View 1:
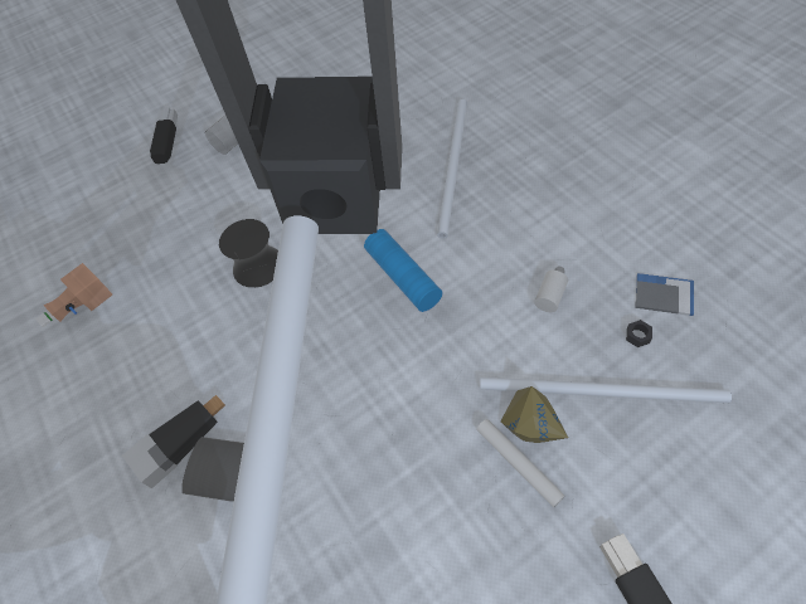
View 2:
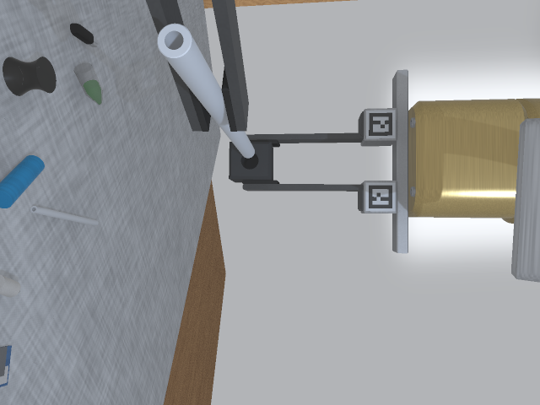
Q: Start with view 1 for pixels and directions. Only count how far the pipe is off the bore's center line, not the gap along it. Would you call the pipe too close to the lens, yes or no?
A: No

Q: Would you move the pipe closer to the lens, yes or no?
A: Yes

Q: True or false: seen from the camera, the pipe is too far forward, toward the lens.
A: False

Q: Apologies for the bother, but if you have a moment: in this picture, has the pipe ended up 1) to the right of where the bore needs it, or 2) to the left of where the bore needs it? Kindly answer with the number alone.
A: 2

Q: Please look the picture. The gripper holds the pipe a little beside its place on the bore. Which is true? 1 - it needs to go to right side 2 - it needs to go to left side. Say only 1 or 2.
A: 1

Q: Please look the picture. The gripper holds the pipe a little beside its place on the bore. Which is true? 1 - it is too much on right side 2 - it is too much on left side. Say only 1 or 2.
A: 2
